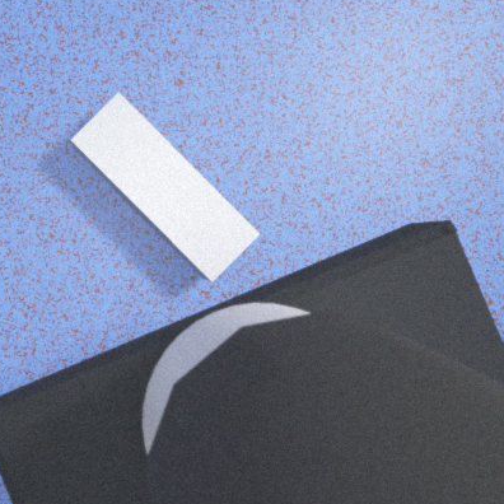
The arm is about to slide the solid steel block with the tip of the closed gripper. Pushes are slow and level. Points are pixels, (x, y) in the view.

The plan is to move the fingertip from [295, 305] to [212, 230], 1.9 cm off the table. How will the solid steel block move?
It slides along with almost no turn.
